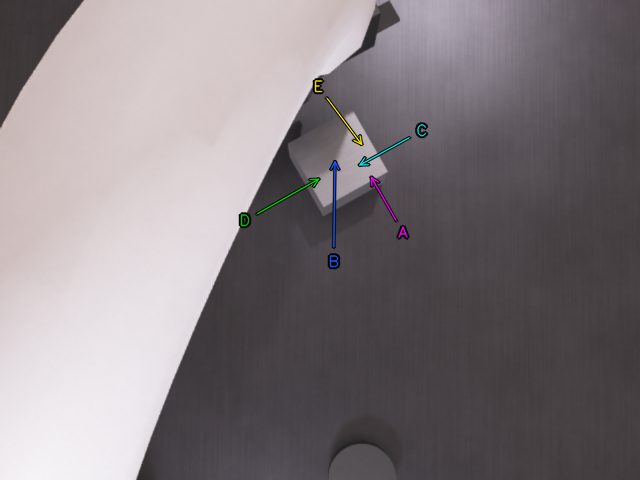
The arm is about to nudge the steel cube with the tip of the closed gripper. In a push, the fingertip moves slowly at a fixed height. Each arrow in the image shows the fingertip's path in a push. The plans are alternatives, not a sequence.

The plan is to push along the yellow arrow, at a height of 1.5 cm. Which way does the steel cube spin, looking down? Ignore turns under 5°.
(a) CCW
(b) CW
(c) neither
b

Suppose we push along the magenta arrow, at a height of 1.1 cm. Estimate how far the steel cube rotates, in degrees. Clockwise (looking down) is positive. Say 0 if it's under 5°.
-10

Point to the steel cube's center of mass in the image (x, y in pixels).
[337, 164]
